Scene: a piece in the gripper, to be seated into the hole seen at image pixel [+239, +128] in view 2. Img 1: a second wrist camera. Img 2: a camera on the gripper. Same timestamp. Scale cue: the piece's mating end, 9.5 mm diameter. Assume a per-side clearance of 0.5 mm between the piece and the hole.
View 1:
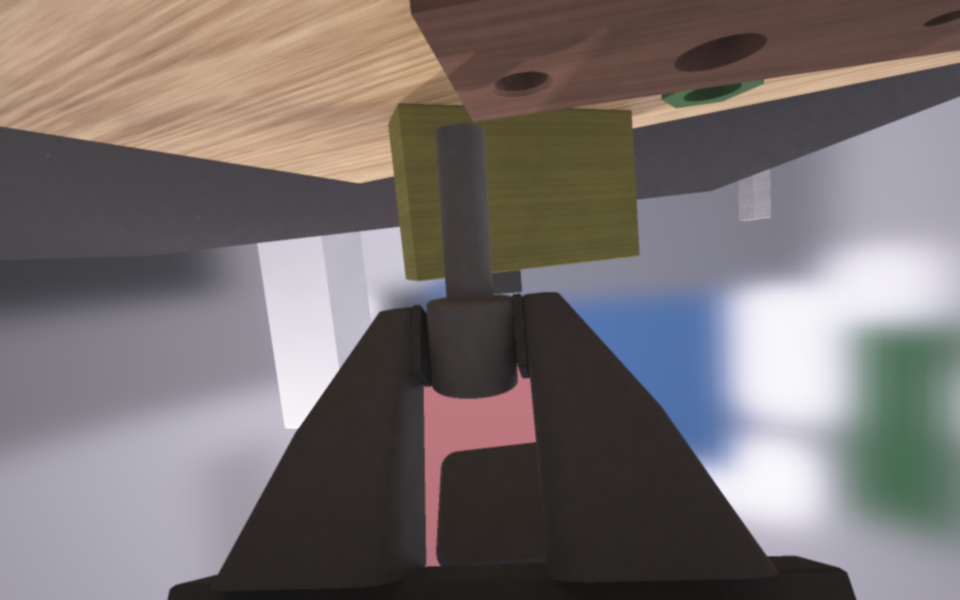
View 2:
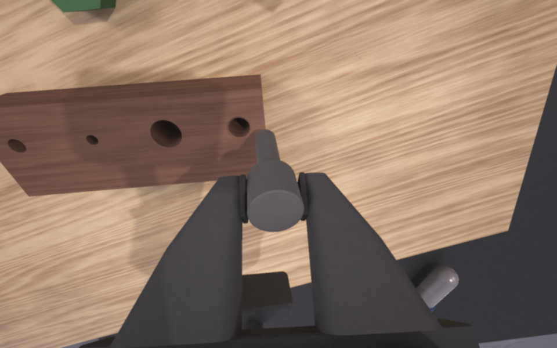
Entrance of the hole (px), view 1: [521, 85]
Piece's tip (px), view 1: [459, 131]
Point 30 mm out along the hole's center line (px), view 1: [534, 241]
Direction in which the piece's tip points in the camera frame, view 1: [-0.06, -0.99, -0.11]
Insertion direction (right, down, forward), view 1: [-0.10, -0.99, -0.11]
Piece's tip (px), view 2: [265, 138]
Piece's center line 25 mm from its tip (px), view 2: [269, 167]
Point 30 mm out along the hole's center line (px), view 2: [234, 160]
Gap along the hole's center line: 7.6 mm
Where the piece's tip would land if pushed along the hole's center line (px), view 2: [265, 131]
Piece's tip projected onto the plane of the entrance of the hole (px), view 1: [455, 90]
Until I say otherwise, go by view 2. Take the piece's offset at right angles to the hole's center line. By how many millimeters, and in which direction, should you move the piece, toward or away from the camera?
1.0 mm toward the camera
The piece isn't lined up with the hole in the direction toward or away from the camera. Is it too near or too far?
Too far
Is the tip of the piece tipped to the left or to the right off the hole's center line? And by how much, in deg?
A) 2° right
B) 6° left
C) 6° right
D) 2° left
D
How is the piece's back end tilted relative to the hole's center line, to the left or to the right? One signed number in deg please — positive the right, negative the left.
2
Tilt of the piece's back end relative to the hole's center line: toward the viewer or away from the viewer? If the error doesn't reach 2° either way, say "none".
none
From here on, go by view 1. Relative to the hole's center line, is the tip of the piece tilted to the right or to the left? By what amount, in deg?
Right, 2°
